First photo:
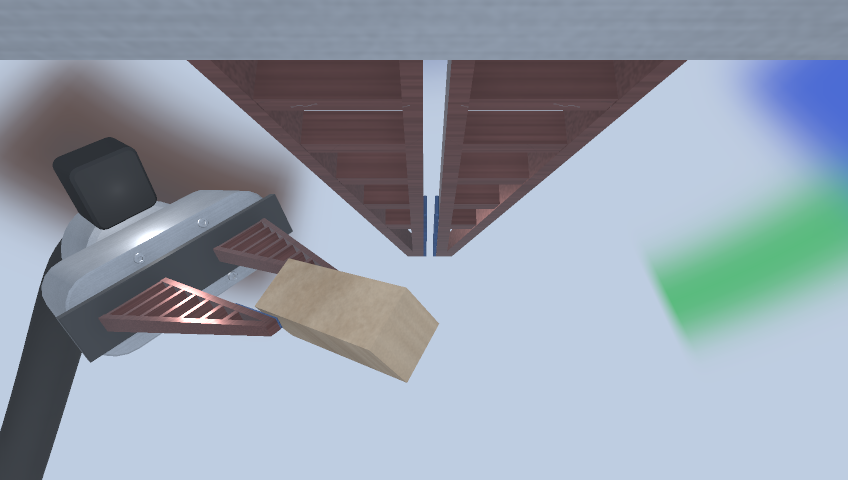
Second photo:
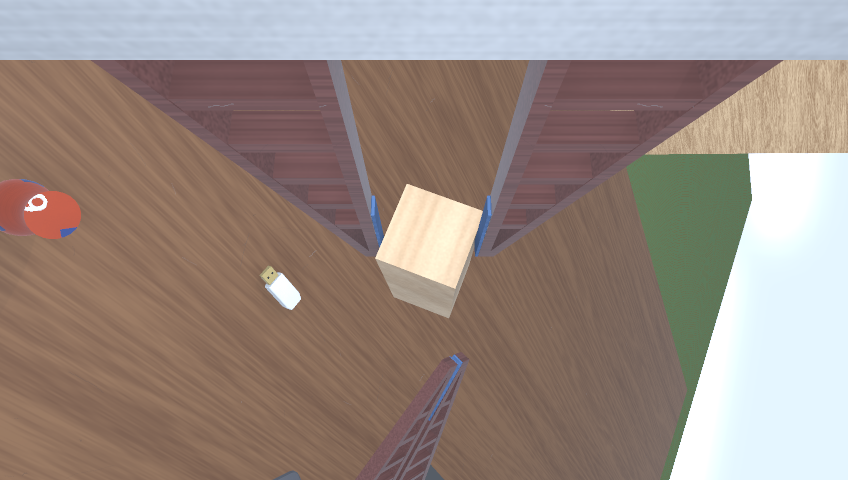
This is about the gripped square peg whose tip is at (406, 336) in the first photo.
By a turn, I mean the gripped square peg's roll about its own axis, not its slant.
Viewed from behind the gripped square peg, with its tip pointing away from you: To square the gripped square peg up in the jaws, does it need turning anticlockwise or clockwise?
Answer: anticlockwise
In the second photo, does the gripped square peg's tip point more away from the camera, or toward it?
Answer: away
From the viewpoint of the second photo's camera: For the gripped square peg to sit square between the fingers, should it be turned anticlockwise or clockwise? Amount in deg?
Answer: anticlockwise, 21°
